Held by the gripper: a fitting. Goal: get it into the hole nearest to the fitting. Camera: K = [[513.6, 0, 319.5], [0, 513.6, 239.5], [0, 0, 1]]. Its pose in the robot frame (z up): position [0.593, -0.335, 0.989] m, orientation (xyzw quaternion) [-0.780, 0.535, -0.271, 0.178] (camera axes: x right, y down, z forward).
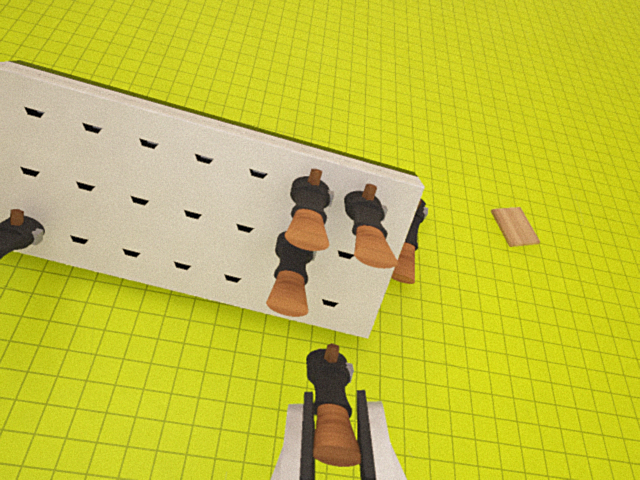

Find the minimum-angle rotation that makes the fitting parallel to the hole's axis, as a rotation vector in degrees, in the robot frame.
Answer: [1, -8, 0]
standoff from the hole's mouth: 23.5 mm
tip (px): x=325, y=351
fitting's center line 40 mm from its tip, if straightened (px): x=326, y=450
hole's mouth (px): x=329, y=303

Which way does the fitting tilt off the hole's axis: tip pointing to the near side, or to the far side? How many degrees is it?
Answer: far side, 8.1°

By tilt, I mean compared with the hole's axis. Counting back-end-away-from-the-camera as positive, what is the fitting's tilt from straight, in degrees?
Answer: -8.1 degrees

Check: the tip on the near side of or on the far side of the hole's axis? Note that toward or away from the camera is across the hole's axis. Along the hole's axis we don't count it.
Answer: far side

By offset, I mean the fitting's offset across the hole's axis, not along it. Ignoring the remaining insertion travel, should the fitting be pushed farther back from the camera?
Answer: No.

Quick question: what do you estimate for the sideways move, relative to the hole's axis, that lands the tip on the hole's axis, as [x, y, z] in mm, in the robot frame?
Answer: [2.0, -0.2, 3.1]

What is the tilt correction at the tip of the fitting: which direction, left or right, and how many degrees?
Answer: Right, 2.7°

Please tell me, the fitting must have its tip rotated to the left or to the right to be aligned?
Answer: To the right.
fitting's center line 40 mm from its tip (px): x=334, y=429
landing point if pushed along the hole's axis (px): x=325, y=312
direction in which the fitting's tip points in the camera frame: [-0.04, -0.24, 0.97]
